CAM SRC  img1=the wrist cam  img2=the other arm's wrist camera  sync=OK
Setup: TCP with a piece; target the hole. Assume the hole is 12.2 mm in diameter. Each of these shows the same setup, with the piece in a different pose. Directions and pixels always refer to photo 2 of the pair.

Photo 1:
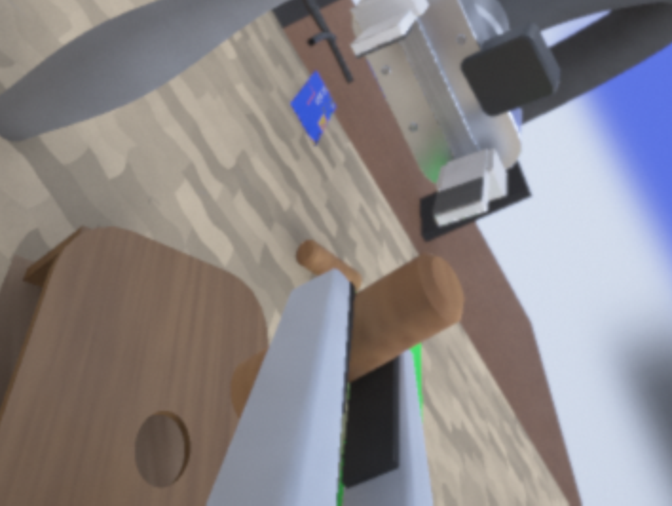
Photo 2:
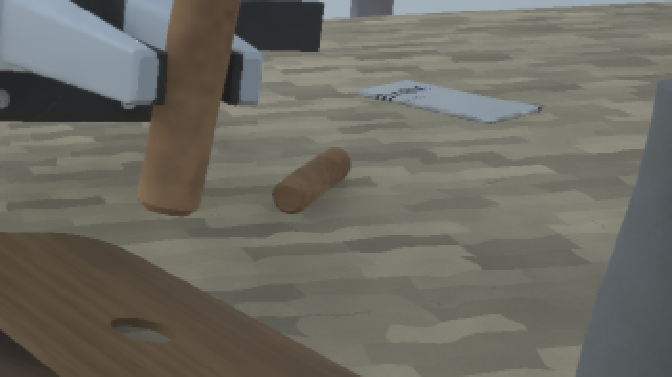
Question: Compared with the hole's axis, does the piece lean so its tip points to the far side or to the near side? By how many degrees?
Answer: 0°
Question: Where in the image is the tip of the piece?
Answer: [166, 210]

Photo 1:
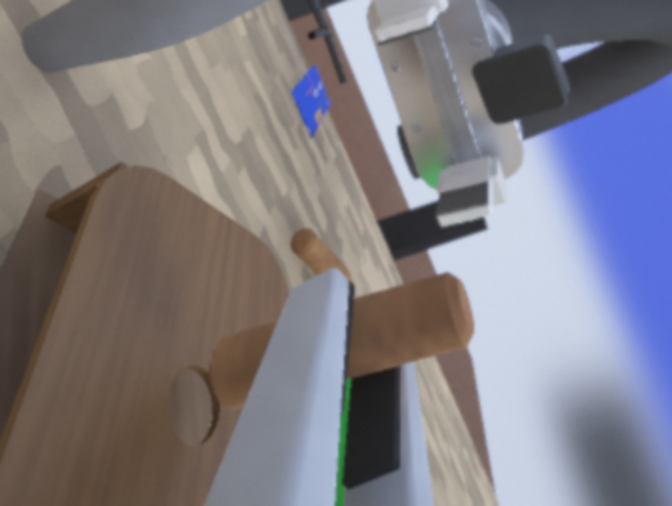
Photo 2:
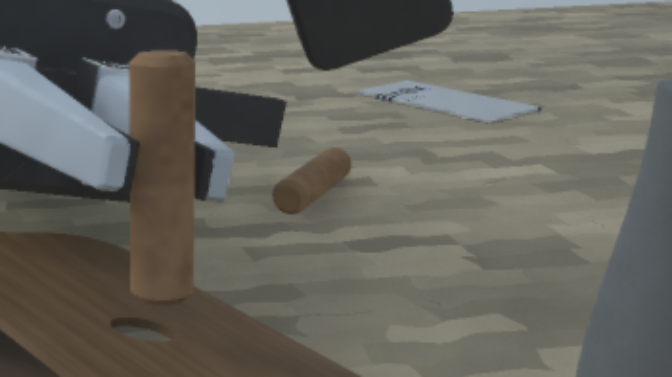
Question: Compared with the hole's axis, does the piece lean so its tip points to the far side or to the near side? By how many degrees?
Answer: Far side, 4°
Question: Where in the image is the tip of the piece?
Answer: [161, 297]

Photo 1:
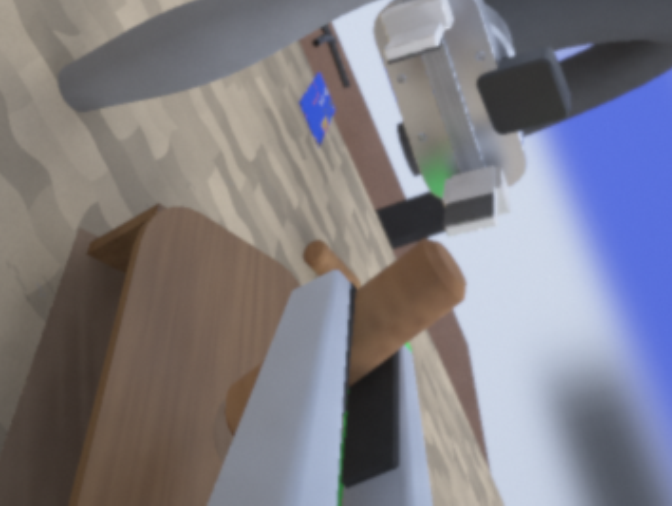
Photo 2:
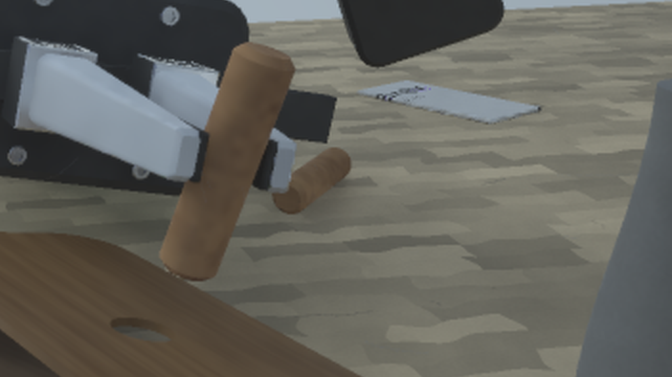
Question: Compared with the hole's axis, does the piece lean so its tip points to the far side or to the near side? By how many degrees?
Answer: Far side, 8°
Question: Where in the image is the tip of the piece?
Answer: [185, 270]

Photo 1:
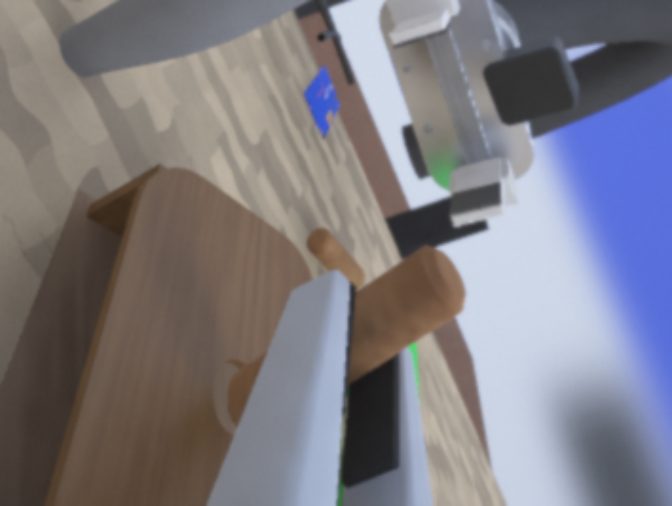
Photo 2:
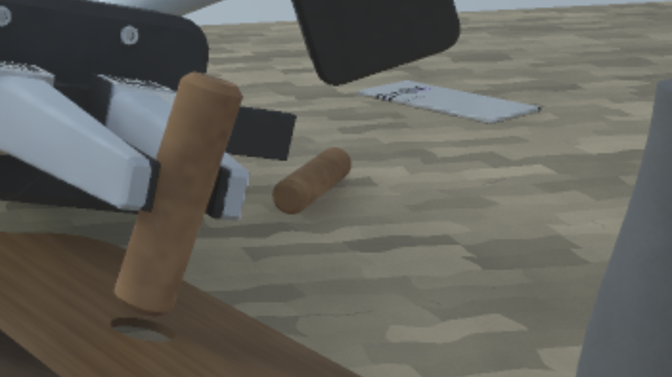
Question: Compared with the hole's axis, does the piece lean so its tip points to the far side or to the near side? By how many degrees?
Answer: Far side, 1°
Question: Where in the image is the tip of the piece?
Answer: [141, 306]

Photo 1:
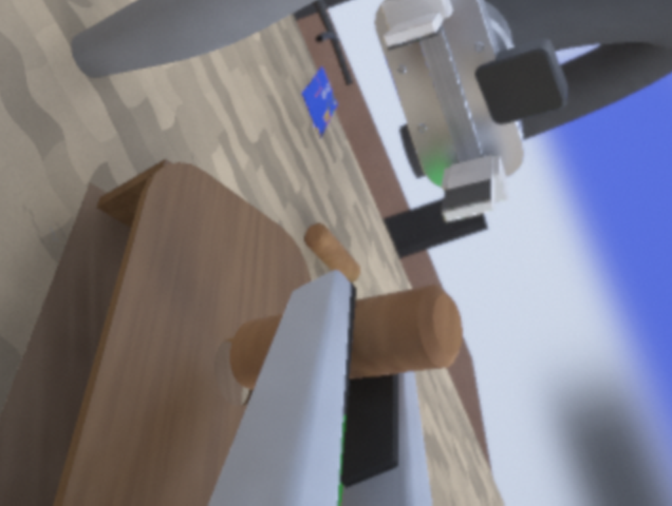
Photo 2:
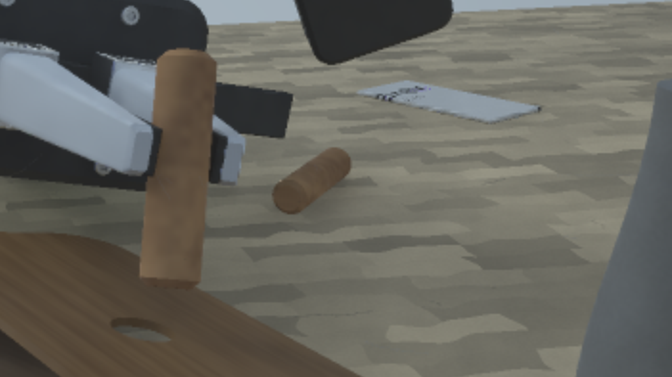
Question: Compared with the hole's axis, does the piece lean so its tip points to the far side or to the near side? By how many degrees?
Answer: Near side, 16°
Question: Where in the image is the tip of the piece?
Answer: [169, 287]

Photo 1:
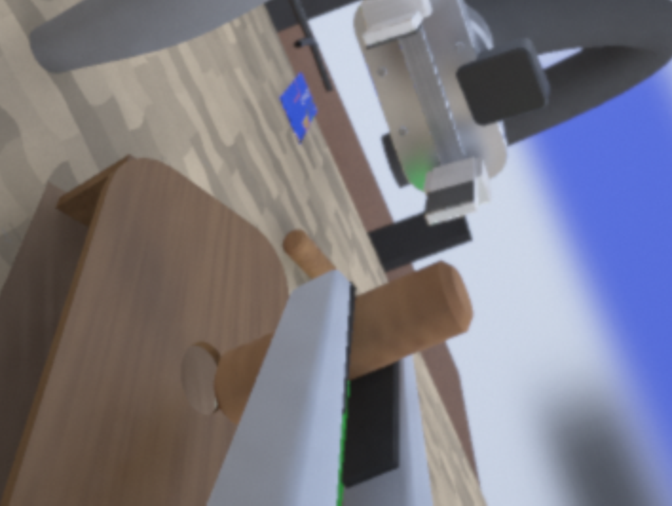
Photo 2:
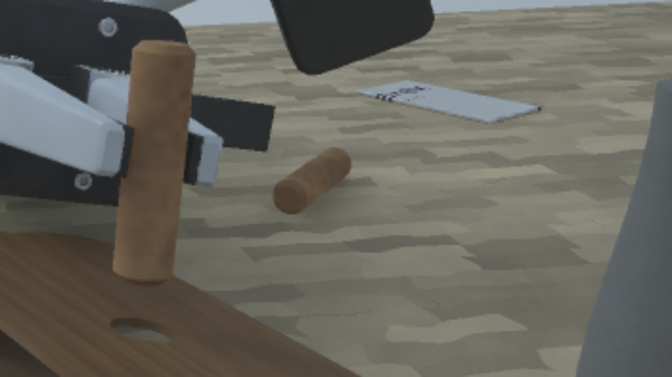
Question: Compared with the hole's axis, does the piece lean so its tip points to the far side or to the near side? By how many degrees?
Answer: Far side, 2°
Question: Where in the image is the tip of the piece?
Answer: [142, 279]
